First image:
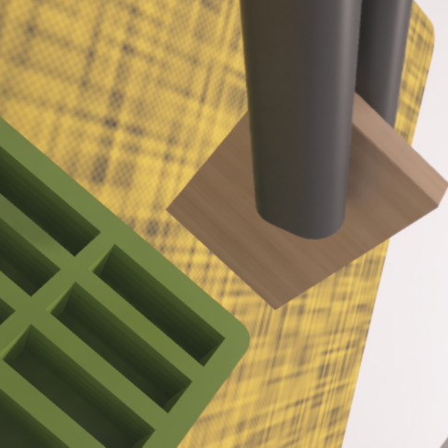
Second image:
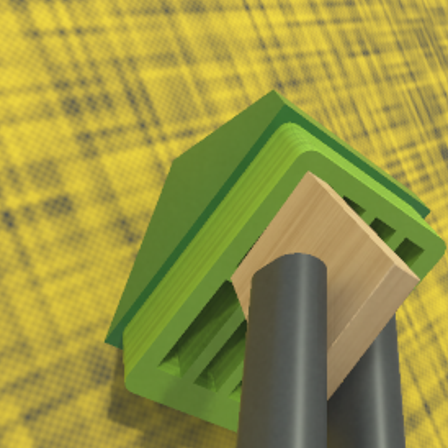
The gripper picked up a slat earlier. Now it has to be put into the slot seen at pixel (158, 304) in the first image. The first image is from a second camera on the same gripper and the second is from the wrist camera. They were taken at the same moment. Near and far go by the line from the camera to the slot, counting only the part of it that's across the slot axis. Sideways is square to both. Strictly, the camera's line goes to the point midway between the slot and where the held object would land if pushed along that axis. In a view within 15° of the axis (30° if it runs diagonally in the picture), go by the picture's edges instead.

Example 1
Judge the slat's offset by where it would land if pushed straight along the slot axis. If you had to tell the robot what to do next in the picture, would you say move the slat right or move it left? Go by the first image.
I'd say move it left.

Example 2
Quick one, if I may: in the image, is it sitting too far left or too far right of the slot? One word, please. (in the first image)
right

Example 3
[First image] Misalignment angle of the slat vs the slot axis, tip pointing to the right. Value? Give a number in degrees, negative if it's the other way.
-6

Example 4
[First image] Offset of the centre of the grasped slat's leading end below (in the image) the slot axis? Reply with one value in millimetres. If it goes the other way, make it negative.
-6.2

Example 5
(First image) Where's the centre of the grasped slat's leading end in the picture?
[228, 251]

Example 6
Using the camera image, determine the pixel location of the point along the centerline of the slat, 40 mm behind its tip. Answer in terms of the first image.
[345, 148]

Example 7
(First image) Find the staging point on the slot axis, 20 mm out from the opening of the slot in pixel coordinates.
[185, 268]

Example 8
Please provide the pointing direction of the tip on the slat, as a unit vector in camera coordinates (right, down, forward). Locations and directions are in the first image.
[-0.50, 0.45, 0.74]

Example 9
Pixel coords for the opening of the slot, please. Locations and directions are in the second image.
[283, 228]

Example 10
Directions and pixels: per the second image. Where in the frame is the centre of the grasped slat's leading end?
[278, 230]

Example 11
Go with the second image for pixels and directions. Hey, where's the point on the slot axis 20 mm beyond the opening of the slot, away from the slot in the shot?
[305, 270]

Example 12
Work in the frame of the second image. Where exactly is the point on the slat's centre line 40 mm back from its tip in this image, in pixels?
[336, 324]

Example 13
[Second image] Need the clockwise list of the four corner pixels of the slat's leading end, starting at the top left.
[307, 170], [327, 184], [251, 288], [230, 277]

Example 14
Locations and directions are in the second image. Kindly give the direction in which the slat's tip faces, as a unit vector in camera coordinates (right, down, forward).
[-0.29, -0.35, 0.89]

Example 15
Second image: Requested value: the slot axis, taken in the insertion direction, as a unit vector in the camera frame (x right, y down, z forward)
[-0.29, -0.44, 0.85]

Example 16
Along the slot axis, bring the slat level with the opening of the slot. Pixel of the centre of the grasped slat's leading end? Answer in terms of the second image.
[261, 196]

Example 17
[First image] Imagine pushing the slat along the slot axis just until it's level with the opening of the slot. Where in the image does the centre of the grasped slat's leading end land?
[201, 282]

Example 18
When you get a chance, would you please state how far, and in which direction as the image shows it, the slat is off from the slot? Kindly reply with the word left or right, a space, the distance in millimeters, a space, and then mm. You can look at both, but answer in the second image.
left 1.3 mm

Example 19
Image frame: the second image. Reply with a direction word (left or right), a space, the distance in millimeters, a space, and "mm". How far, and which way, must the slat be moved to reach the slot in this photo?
right 1.3 mm
